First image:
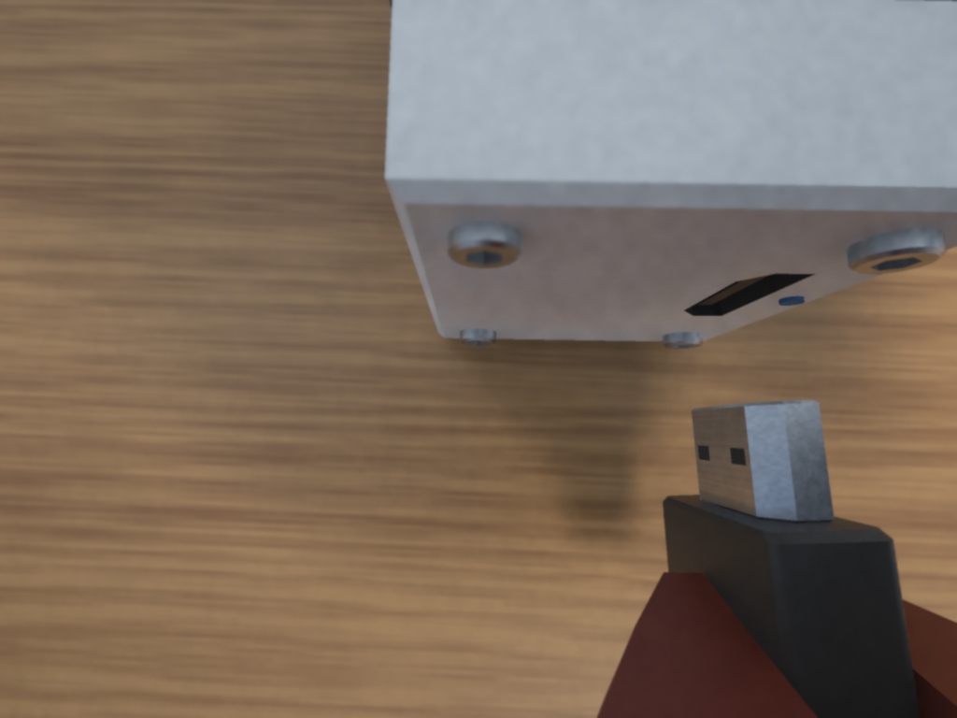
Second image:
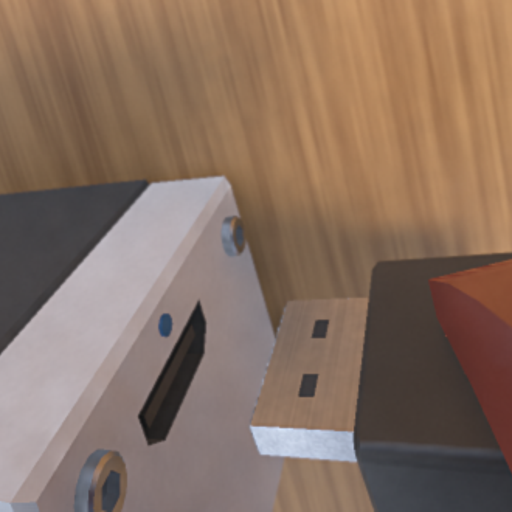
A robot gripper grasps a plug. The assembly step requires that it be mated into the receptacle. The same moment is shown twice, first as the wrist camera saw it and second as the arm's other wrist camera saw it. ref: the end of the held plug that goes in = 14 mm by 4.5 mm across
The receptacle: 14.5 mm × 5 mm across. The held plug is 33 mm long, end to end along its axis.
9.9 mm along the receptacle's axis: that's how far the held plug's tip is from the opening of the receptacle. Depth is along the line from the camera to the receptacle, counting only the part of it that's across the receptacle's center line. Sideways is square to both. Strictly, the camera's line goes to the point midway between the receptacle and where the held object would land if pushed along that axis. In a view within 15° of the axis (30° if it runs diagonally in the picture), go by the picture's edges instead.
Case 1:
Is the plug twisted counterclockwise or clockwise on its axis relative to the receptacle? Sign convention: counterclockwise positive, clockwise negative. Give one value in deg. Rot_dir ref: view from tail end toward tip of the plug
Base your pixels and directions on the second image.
1
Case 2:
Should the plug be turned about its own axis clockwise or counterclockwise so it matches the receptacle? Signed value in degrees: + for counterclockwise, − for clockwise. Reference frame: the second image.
-1
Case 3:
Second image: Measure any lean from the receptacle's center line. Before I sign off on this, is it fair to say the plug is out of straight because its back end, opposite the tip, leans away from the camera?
No
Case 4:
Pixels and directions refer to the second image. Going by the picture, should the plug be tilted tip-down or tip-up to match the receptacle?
tip-up
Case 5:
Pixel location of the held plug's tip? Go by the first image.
(739, 405)
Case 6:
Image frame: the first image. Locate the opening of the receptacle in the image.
(733, 298)
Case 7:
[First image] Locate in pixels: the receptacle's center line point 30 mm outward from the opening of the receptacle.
(755, 646)
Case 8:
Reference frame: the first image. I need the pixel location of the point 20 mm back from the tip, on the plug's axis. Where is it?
(765, 644)
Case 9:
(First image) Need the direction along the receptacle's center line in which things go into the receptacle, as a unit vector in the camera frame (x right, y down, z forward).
[0.01, -0.99, 0.14]
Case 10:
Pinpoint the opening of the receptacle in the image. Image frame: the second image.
(179, 372)
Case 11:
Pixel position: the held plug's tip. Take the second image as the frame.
(276, 376)
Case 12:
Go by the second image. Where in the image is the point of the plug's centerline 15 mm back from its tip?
(453, 379)
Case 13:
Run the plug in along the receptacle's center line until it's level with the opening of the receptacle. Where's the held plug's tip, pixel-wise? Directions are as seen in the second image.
(179, 371)
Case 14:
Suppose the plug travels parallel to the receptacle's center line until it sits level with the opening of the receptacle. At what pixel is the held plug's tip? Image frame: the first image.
(733, 298)
